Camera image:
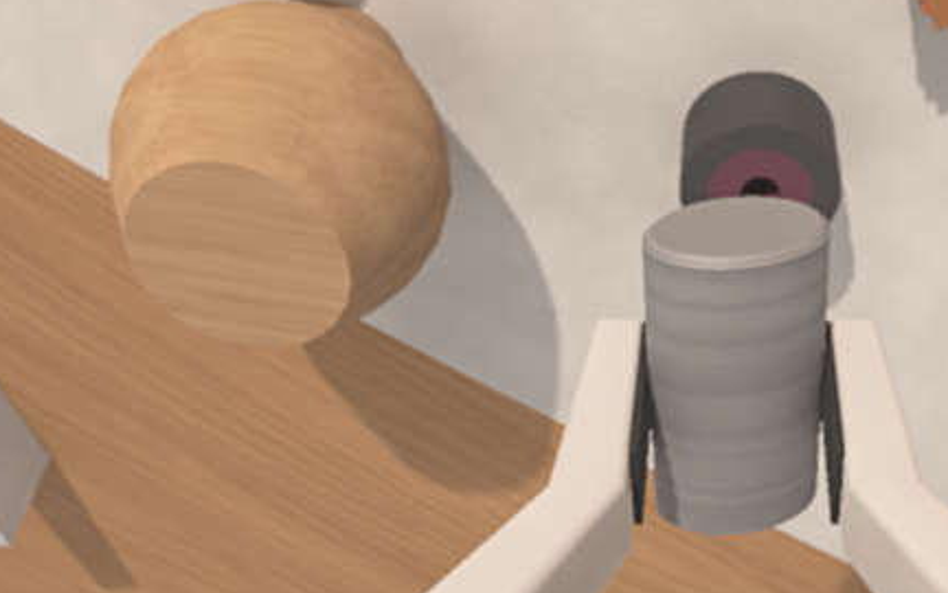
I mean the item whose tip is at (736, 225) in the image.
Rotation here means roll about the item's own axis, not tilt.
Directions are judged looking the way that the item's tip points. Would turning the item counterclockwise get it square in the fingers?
Yes

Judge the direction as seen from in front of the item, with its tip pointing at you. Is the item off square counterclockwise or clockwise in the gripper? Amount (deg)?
Counterclockwise, 14°

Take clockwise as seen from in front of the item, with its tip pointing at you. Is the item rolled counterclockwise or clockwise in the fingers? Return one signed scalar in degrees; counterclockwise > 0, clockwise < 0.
14

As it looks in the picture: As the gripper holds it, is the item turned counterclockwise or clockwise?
Counterclockwise

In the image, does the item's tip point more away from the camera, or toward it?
Toward
